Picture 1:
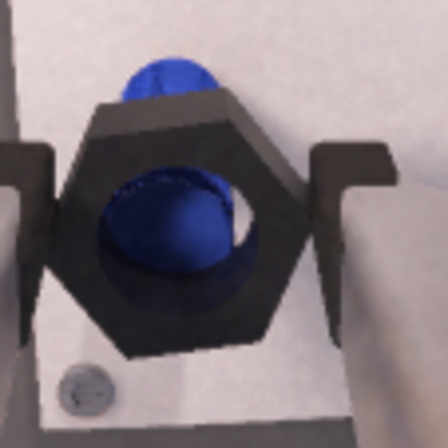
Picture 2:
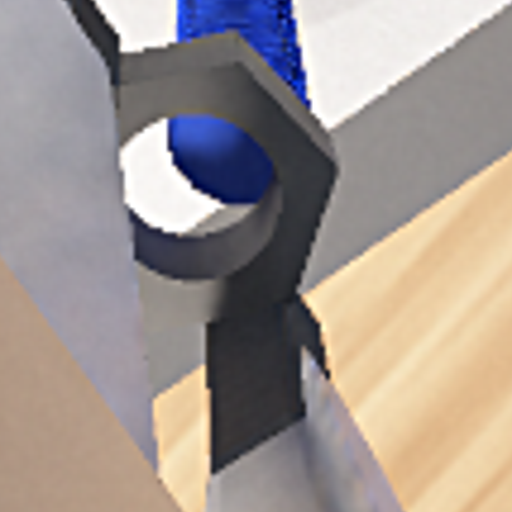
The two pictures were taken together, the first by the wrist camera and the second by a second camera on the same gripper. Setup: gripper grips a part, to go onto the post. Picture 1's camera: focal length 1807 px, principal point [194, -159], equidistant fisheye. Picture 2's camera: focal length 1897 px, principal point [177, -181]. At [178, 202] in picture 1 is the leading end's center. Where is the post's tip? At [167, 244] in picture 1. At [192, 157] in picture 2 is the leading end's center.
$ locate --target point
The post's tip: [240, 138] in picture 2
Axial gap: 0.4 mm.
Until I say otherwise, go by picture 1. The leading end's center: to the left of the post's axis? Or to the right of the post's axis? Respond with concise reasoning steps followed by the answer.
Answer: Leading end at [178, 202], post at [167, 244]
Gap along the axis ≈ 0.4 mm
Pushed straight on, it lands at [178, 200]
Its miss has a component of 9.6 px to the right
Scale that way ≈ 11.71 px/mm
Offset = 9.6 / 11.71 = 0.8 mm
Answer: Right
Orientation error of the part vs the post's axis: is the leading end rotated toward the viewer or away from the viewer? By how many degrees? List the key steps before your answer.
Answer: If it were straight, the part would be seen about 18° from end-on
It's seen about 19° from end-on
Its tail end leans 19 - 18 = 1° away from the viewer, so its leading end points toward the viewer
Answer: Toward, 1°
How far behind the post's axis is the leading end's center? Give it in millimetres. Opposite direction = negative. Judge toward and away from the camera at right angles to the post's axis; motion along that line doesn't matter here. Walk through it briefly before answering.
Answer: Picture 1: leading end at [178, 202], post at [167, 244]
Picture 2: leading end at [192, 157], post at [240, 138]
Let g be the gap along the axis, d the offset away from picture 1's camera, and s the offset to the right in picture 1
s ≈ 0.8 mm
In picture 1 it looks -3.7 mm out along the axis: 0.32 g + 0.95 d - 0.01 s = -3.7
In picture 2 it looks 1.3 mm out along the axis: 0.3 g - 0.46 d - 0.83 s = 1.3
Solving: g = 0.4 mm, d = -4.0 mm
Answer: -4.0
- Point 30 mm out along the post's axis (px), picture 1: [161, 381]
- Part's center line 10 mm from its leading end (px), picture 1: [177, 242]
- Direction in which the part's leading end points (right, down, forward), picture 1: [0.00, -0.13, 0.99]
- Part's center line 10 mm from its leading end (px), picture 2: [193, 197]
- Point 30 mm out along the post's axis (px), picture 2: [247, 281]
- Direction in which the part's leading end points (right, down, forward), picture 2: [0.00, -0.13, 0.99]
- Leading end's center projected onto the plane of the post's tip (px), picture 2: [192, 155]
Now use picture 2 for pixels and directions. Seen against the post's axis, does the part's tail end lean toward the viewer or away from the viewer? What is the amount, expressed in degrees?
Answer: Toward, 1°
